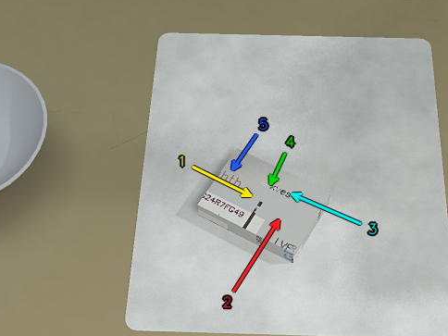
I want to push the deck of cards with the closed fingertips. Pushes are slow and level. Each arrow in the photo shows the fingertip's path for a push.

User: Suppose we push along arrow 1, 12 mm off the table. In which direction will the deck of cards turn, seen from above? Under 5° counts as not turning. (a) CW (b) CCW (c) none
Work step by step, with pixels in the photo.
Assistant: The push goes from (193, 167) to (250, 195).
In the photo, it goes mostly right.
The center of mass is at (264, 204).
The push's line passes through the center of mass.
Pushing right, through the center of mass, slides it with almost no turn.
Answer: c
